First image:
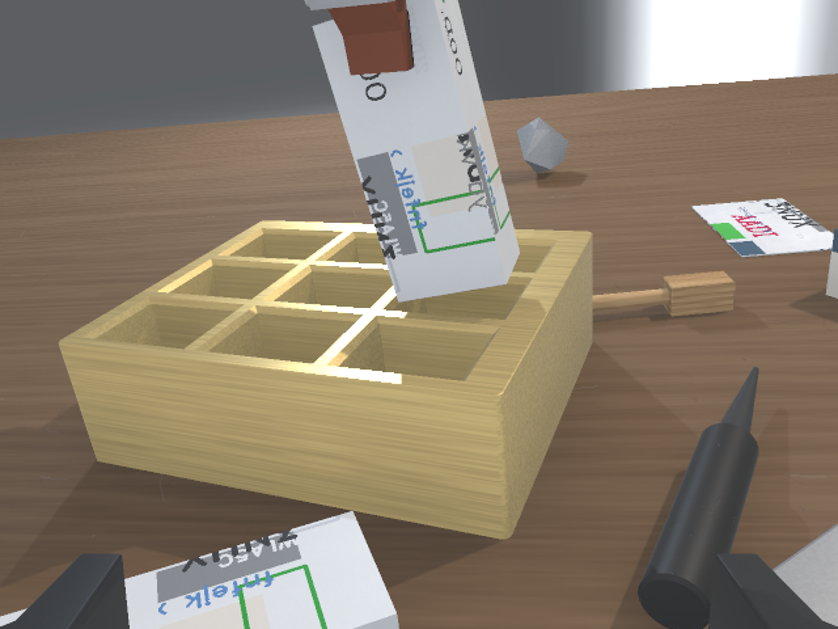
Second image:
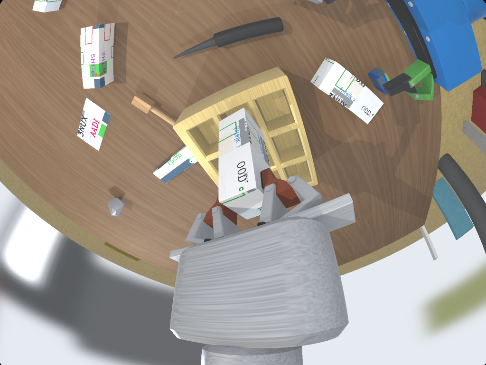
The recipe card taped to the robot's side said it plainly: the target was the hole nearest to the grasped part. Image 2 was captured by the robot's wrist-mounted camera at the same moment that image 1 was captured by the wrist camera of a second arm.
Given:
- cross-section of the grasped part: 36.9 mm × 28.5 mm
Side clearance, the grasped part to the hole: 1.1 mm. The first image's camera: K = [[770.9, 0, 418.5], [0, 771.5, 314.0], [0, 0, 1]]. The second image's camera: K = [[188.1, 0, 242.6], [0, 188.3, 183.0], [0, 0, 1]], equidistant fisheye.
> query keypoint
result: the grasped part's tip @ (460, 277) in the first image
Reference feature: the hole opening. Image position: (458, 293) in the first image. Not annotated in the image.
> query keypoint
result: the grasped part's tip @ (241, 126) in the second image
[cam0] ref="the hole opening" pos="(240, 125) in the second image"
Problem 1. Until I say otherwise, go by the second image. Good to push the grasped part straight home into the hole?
Not yet. Swing the grasped part's tail end 5° left and 10° towards the camera, pivoting on its tip. Roll it 7° clockwise, as seen from its tail end. Shift the grasped part 2.3 mm away from the camera. Then guide it straight in.
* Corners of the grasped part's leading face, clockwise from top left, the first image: (420, 271), (520, 253), (506, 284), (398, 302)
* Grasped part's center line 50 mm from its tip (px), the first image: (420, 131)
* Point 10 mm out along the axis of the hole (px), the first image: (456, 266)
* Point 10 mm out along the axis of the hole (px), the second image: (240, 130)
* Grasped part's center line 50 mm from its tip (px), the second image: (246, 164)
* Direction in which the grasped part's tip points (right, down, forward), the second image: [-0.08, -0.81, 0.58]
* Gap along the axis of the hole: 6.7 mm
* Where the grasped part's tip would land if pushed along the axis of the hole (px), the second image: (241, 123)
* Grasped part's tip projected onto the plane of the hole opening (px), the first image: (462, 295)

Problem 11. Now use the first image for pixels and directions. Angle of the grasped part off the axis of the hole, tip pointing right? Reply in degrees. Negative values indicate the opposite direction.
+10

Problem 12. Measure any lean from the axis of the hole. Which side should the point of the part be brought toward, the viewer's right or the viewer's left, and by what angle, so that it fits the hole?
The viewer's left, 10°

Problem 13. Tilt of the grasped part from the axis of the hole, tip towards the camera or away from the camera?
Towards

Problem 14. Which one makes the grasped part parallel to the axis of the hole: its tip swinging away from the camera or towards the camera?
Away
